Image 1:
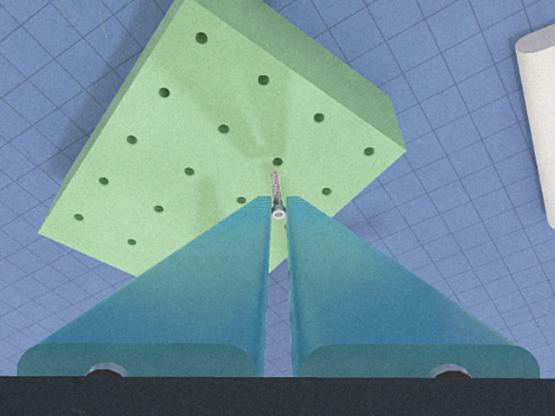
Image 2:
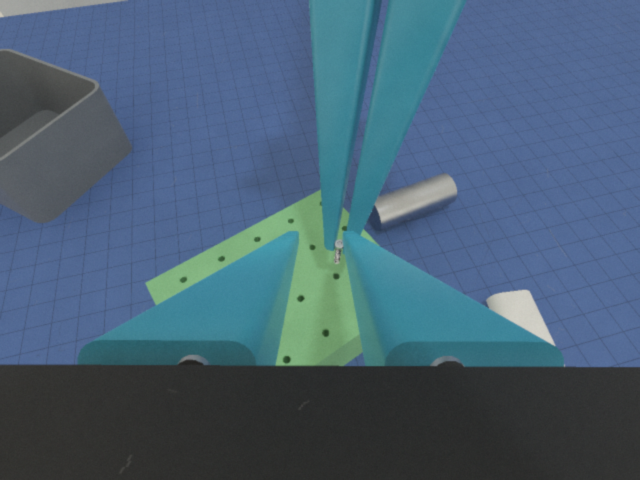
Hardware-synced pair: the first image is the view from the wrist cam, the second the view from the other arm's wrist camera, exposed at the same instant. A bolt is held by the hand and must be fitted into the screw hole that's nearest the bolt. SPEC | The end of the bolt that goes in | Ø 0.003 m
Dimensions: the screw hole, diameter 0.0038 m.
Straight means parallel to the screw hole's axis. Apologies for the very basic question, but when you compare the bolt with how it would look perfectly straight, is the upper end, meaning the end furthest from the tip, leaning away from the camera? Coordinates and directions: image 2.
No

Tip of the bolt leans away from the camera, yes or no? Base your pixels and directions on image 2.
Yes

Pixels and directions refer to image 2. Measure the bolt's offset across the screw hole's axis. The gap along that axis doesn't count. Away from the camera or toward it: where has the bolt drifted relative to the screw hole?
Away from it

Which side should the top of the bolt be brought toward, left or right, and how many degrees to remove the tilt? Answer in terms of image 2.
Left, 3°
